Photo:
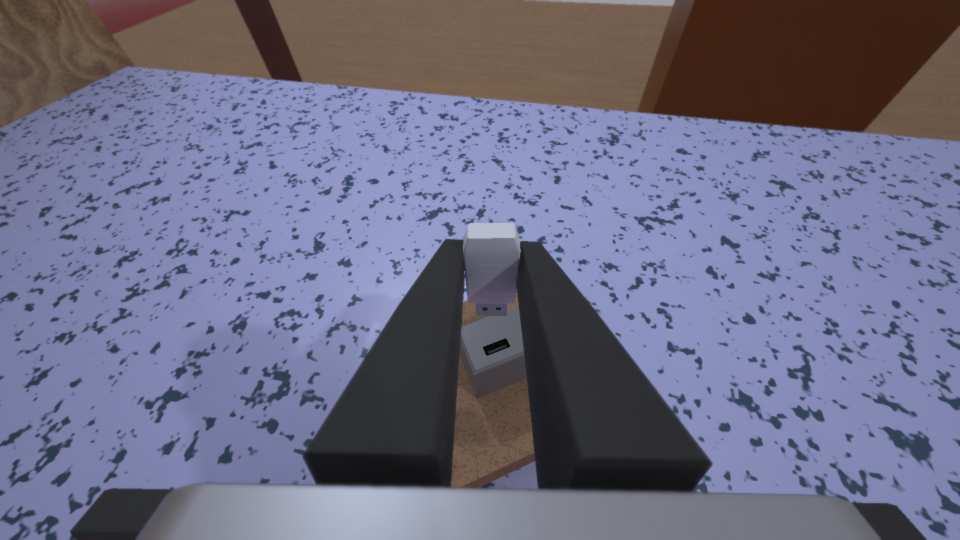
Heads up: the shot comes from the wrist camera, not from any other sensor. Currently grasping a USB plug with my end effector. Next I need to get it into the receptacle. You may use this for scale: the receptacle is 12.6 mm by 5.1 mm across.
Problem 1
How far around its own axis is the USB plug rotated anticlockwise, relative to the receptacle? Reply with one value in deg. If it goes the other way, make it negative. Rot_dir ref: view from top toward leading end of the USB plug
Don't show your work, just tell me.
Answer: -23
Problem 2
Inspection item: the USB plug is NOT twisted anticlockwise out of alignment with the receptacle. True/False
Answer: True
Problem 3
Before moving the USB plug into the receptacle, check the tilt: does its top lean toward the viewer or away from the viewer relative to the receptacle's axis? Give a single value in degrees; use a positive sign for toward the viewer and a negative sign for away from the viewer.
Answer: 0
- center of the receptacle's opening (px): (496, 346)
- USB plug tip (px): (491, 311)
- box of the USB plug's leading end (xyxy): [476, 306, 506, 316]
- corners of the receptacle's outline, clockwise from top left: (482, 347), (506, 337), (510, 346), (486, 356)
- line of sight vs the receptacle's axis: 26°
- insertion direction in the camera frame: [0.03, 0.62, 0.79]
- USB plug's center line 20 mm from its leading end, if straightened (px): (491, 282)
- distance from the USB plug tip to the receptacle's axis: 0.0025 m
